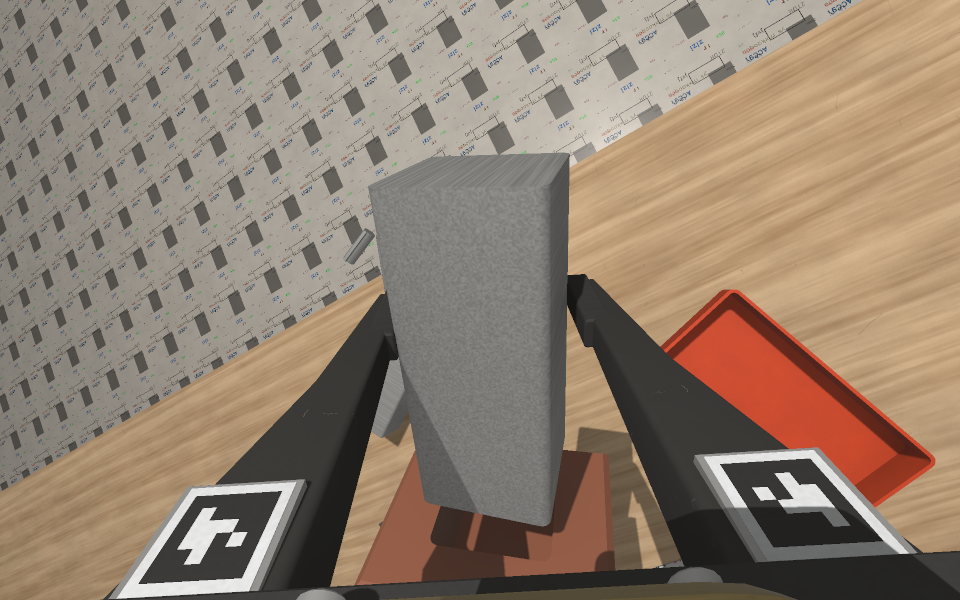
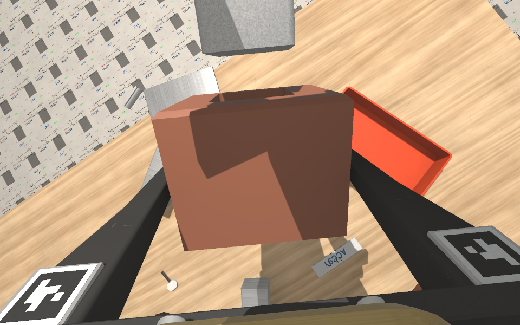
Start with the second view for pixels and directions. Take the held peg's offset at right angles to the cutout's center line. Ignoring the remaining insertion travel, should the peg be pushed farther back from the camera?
Yes.
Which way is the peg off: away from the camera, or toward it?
toward
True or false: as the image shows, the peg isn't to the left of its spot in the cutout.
True
